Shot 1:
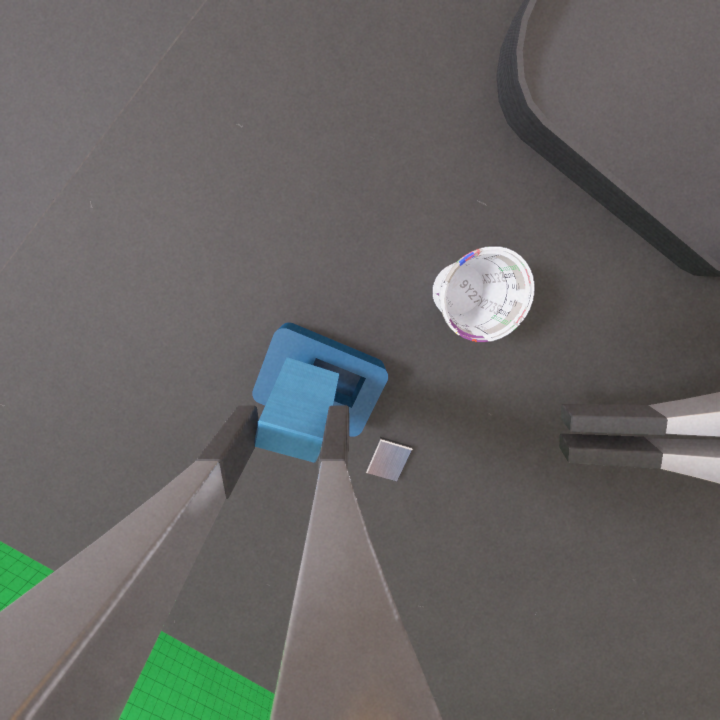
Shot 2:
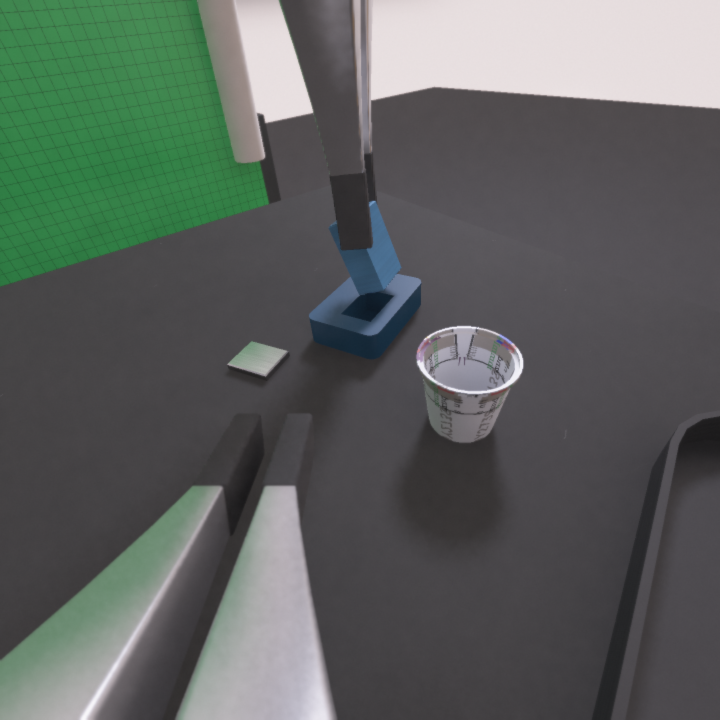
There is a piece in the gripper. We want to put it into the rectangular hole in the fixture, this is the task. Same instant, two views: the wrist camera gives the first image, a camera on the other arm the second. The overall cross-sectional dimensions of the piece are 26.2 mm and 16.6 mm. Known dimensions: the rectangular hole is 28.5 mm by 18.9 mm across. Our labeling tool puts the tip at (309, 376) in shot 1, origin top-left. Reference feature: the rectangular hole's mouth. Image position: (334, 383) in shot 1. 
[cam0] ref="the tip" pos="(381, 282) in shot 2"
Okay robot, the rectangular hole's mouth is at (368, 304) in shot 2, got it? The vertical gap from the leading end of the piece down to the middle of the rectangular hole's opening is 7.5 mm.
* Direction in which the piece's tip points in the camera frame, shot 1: [0.08, -0.61, 0.79]
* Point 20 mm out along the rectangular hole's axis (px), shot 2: (365, 272)
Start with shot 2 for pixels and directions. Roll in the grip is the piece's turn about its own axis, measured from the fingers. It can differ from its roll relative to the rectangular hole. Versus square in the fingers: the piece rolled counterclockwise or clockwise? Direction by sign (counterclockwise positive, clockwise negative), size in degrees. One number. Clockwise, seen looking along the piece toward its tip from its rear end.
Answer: -19
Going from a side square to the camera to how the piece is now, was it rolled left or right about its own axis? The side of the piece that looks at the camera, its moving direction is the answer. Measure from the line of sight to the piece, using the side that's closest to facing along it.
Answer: Left
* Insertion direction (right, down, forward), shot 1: [-0.05, -0.31, 0.95]
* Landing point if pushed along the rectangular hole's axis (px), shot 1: (311, 371)
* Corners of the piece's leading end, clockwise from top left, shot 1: (288, 357), (337, 373), (329, 394), (282, 379)
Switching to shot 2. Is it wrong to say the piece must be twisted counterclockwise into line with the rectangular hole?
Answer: Yes
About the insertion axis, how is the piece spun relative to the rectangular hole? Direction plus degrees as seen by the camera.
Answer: CCW 4°
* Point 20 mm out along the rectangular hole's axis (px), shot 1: (333, 399)
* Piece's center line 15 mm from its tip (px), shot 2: (371, 258)
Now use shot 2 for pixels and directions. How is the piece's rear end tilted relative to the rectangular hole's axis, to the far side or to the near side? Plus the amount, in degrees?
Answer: 10° to the far side
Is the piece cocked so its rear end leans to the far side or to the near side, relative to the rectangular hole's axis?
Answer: Far side
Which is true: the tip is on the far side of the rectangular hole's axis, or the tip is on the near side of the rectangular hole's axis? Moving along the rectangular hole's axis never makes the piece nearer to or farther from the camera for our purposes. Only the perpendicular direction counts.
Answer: Far side
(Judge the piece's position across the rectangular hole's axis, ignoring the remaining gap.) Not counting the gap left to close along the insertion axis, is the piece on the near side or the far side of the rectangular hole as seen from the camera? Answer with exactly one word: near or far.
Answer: far
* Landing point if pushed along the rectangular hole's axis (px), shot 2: (381, 293)
